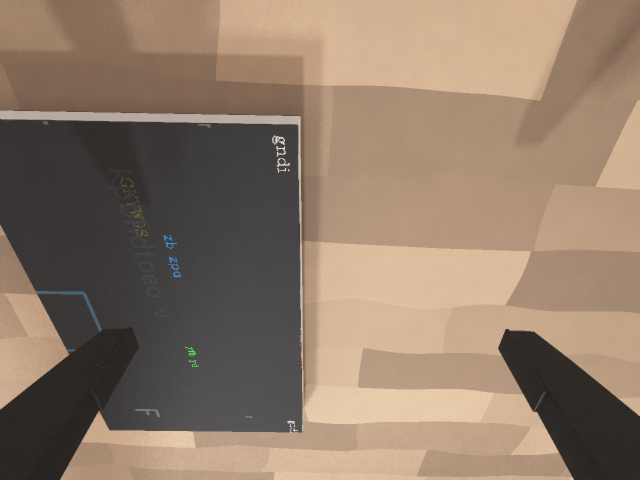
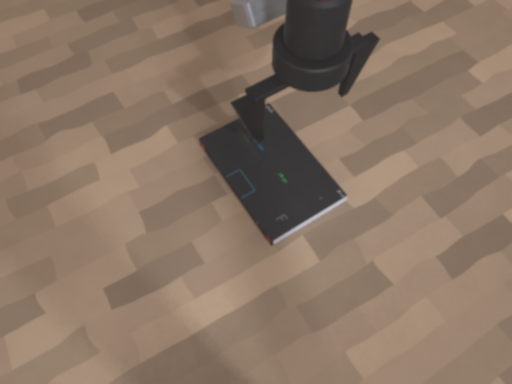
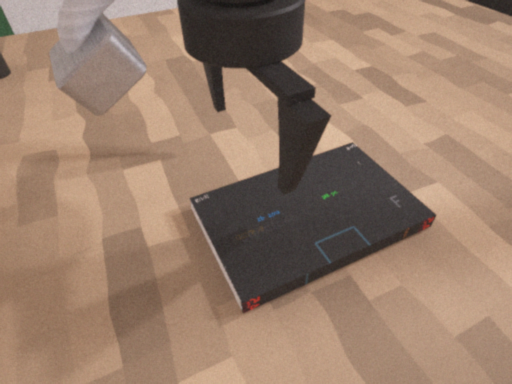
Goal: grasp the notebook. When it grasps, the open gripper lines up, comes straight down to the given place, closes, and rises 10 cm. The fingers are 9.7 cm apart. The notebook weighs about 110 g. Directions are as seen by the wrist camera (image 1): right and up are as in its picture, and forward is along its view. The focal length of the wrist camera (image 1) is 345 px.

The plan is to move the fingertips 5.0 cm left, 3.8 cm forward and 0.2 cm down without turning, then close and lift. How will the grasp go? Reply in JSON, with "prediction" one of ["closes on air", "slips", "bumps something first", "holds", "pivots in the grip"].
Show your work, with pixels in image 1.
Open fingertips: [56, 312] and [313, 313]
Their height above the table: 0.5 cm
Way in: clear.
The fingers overlap it by 0.7 cm from their tips.
Width at the pads: 8.7 cm
Once gripped, the pads press on it head-on.
Weight: about 110 g
Center of mass: [181, 310], 0.3 cm horizontally from the middle of where it's gripped
The pads can hold that.
Answer: {"prediction": "holds"}

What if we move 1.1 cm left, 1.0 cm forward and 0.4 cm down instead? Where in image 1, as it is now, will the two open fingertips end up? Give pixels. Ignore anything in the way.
[117, 341] and [445, 342]
